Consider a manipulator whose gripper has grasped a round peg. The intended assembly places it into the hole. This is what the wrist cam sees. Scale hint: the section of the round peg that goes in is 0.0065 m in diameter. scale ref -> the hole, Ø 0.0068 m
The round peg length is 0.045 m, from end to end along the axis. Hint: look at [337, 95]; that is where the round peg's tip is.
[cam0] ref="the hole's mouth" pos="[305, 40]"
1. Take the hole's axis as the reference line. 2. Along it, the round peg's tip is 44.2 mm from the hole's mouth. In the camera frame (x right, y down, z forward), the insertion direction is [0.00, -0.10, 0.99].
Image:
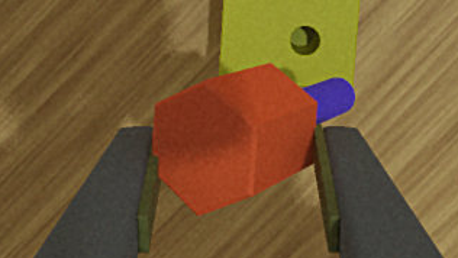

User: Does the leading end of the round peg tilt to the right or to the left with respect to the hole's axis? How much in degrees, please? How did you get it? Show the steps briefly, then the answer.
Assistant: Leading end at [337, 95]
30 mm back along its center line: [256, 127]
If it were straight, that would be at [362, 142]
The difference has a component of 104.0 px to the left
At about 6.92 px/mm, that's 104.0 / 6.92 = 15.0 mm
Its rear end leans asin(15.0 / 30) = 30° that way, so its leading end points to the right
Answer: right, 30 degrees
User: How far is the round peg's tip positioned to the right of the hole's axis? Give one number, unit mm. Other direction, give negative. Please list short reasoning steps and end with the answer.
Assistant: Leading end at [337, 95], hole at [305, 40]
Gap along the axis ≈ 44.2 mm
Pushed straight in, it lands at [315, 51]
Its miss has a component of 10.3 px to the right
Scale that way ≈ 4.39 px/mm
Offset = 10.3 / 4.39 = 2.3 mm
Answer: 2.3
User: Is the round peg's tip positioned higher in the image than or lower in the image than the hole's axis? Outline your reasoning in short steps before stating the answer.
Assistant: Leading end at [337, 95], hole at [305, 40]
Gap along the axis ≈ 44.2 mm
Pushed straight in, it lands at [315, 51]
Its miss has a component of 11.0 px toward the bottom of the picture
Scale that way ≈ 4.34 px/mm
Offset = 11.0 / 4.34 = 2.5 mm
Answer: lower
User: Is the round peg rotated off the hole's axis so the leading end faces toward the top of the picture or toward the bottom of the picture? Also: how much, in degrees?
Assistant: down, 2 degrees
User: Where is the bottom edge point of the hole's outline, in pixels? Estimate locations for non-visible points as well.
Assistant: [305, 55]
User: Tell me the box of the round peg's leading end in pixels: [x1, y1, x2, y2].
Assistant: [321, 77, 355, 113]
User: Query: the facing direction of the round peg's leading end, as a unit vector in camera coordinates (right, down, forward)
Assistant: [0.50, -0.05, 0.86]
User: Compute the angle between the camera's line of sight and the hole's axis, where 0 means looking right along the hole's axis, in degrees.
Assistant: 10 degrees
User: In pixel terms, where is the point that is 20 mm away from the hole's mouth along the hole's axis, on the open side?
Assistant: [312, 56]
